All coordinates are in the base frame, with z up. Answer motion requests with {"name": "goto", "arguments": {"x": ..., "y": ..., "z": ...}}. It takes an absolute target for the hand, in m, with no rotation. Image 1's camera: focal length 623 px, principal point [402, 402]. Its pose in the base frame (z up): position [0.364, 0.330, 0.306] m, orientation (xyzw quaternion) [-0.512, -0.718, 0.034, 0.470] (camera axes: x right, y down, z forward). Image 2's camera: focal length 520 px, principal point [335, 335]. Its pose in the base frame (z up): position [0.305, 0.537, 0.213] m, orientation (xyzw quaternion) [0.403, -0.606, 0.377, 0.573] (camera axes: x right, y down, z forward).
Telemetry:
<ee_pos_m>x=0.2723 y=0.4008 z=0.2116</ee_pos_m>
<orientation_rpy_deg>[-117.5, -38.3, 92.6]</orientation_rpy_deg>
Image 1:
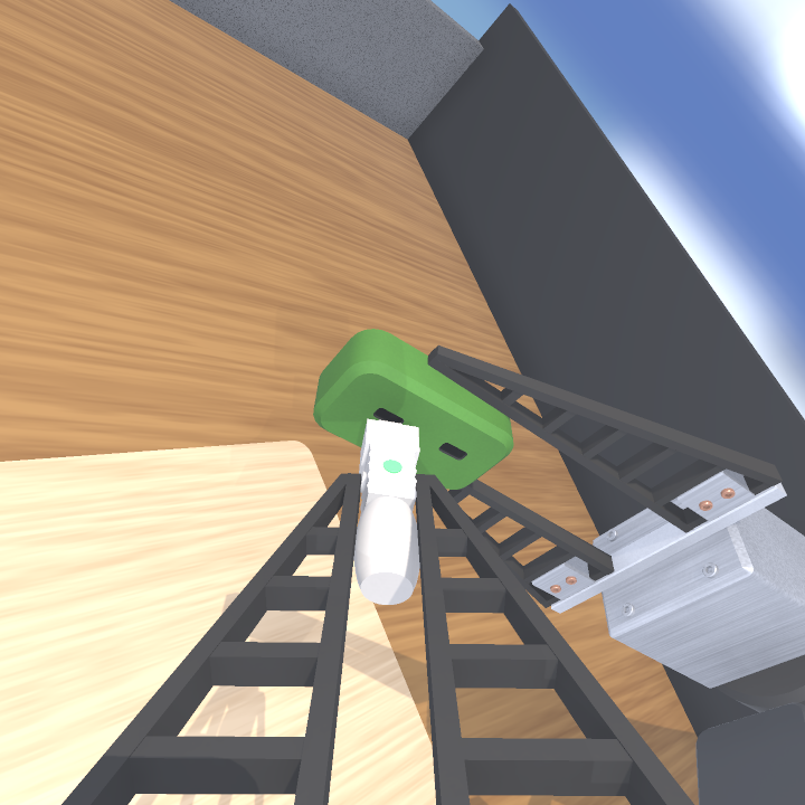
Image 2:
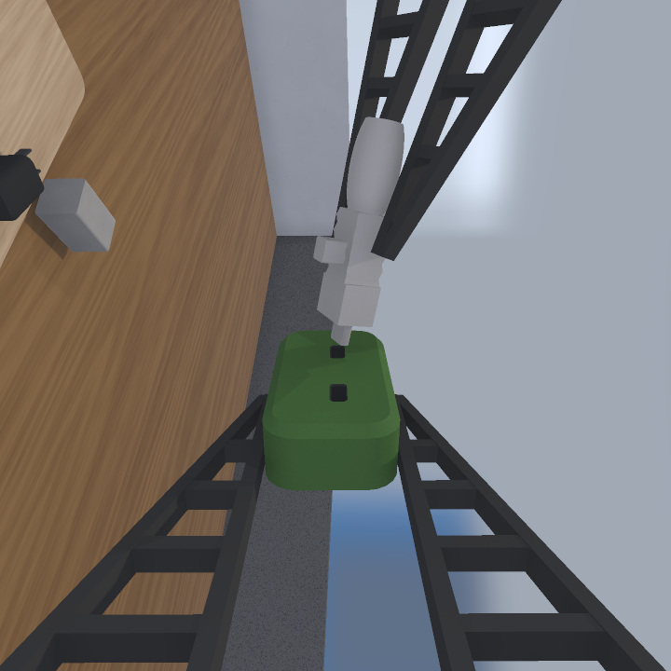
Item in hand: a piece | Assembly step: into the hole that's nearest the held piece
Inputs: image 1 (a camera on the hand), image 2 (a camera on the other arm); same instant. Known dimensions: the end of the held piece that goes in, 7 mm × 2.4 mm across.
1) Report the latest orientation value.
[-117.5, -38.3, 92.6]
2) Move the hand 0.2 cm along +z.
{"name": "goto", "arguments": {"x": 0.2723, "y": 0.4008, "z": 0.2136}}
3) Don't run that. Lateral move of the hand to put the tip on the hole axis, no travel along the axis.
{"name": "goto", "arguments": {"x": 0.2723, "y": 0.4008, "z": 0.2111}}
